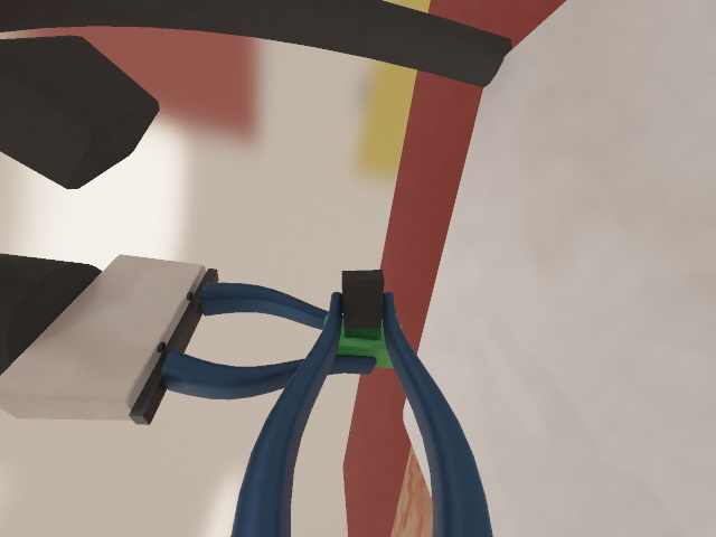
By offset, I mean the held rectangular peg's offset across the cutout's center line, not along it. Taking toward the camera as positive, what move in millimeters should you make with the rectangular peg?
-2 mm
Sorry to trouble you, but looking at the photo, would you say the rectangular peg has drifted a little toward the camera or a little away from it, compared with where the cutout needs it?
toward
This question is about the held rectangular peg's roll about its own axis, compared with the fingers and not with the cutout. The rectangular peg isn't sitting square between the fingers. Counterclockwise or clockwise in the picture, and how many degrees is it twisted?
Counterclockwise, 4°
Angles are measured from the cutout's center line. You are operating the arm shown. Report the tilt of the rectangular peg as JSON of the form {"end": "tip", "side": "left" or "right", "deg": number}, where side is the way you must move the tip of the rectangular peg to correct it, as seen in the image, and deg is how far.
{"end": "tip", "side": "left", "deg": 10}
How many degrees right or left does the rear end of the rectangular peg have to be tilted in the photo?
10° right.
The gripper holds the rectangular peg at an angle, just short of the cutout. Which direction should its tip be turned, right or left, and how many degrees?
Left, 10 degrees
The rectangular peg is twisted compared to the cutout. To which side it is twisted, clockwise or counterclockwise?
Counterclockwise
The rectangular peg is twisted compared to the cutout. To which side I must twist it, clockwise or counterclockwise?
Clockwise
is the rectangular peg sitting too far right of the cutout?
no
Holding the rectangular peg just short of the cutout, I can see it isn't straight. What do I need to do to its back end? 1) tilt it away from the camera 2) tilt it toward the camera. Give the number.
2
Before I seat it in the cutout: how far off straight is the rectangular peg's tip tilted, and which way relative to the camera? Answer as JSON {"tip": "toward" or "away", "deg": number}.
{"tip": "toward", "deg": 3}
